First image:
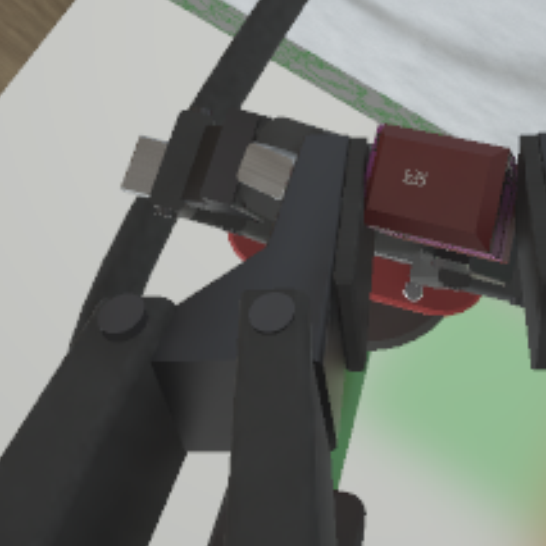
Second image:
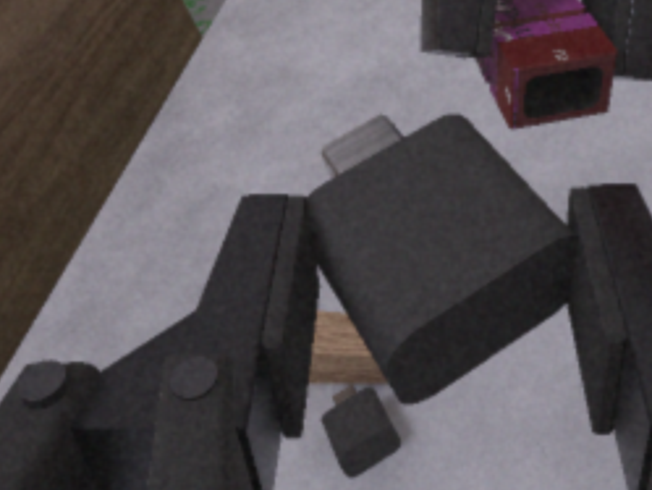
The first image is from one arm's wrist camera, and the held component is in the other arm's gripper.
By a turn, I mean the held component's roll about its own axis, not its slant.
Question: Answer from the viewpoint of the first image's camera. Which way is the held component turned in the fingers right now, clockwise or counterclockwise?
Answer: Clockwise
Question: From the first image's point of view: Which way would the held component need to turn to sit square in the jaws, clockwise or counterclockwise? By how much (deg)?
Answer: Counterclockwise, 7°
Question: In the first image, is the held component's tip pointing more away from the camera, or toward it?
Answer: Toward
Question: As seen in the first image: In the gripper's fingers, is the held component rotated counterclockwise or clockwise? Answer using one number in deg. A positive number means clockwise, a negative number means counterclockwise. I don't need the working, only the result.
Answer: 7
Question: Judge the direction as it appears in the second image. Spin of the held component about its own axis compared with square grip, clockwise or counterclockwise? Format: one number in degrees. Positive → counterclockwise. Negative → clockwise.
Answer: 7
